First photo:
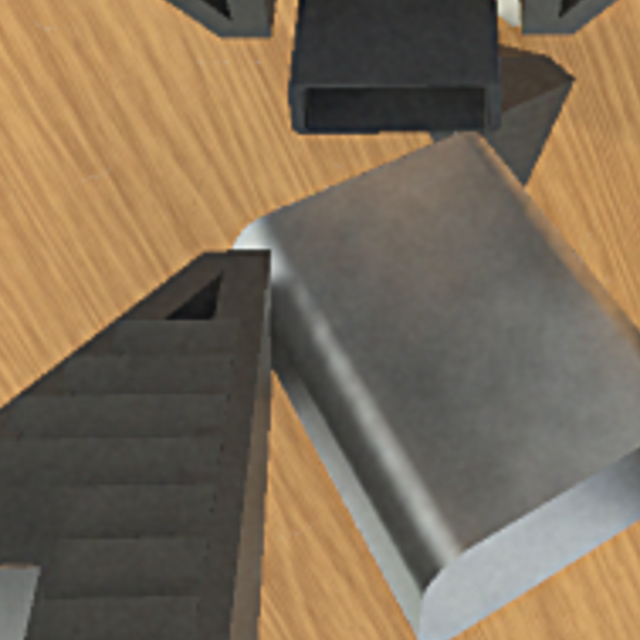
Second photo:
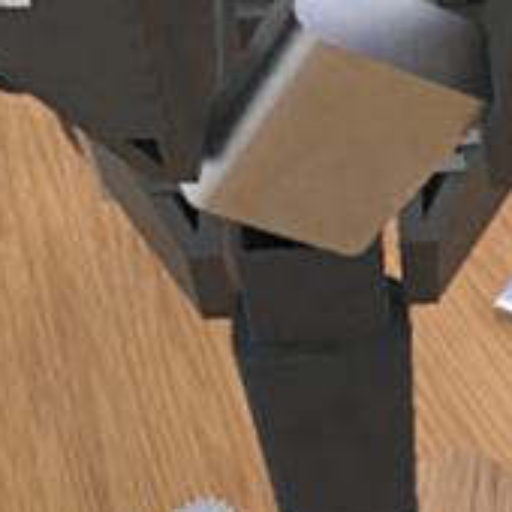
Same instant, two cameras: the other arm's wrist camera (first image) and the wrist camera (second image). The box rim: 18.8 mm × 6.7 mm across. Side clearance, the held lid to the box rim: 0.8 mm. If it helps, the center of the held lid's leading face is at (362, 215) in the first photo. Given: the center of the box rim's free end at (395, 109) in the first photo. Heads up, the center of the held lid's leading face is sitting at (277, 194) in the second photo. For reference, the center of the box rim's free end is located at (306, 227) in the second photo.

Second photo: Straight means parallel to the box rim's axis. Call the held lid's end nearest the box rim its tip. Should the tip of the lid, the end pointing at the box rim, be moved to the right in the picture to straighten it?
Yes
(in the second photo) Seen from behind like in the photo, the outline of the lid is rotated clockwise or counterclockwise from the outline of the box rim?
clockwise
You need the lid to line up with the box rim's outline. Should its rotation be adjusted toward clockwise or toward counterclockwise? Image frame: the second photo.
It should be adjusted toward counterclockwise.
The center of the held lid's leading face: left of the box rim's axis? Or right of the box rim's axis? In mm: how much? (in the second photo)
2.8 mm left
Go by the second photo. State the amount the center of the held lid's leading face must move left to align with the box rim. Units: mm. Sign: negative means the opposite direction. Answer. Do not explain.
-2.8
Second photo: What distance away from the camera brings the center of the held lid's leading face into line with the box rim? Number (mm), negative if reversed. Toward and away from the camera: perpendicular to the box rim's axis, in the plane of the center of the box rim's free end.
1.4
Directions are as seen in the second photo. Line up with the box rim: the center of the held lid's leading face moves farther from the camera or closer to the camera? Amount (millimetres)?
1.4 mm farther
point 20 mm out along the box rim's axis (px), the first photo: (389, 311)
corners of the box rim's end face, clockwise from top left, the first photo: (286, 84), (502, 82), (500, 132), (292, 134)
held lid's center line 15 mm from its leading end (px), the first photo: (456, 356)
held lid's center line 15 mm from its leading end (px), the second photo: (335, 117)
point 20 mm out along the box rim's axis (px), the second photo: (291, 126)
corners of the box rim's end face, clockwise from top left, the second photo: (231, 210), (381, 199), (384, 245), (230, 256)
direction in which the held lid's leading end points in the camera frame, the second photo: [-0.47, 0.63, 0.62]
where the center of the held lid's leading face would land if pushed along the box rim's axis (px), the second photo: (286, 241)
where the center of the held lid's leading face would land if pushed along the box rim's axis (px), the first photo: (367, 122)
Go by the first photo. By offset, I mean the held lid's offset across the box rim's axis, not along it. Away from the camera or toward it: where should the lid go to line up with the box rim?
Toward it
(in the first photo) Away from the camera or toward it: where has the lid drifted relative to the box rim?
Away from it
